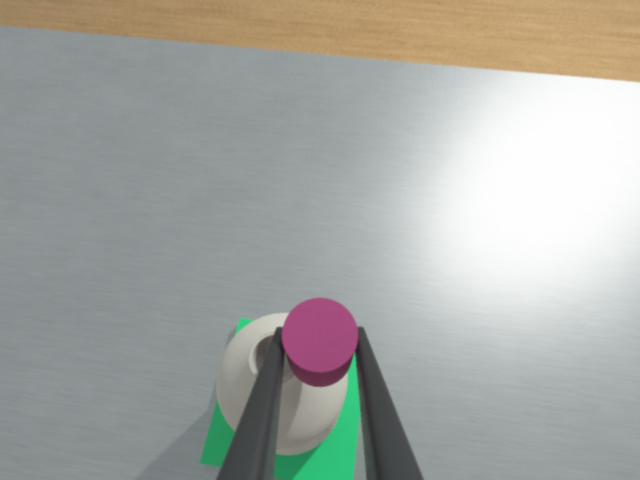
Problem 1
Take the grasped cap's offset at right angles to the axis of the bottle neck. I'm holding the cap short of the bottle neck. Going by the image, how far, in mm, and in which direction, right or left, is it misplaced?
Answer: 17.6 mm, right
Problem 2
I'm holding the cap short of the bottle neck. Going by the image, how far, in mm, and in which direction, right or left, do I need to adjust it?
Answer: 17.6 mm, left
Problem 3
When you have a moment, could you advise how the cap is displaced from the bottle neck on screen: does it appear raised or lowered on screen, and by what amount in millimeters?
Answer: Raised, 1.2 mm
